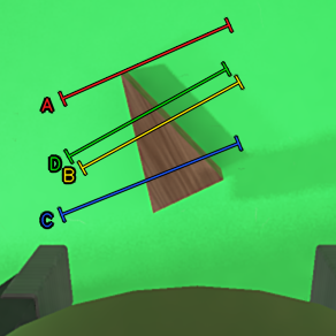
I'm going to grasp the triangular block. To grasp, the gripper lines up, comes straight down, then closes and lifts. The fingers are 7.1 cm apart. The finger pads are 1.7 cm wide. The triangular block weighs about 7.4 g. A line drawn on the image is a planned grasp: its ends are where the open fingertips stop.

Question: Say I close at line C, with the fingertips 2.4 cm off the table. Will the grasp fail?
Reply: Yes
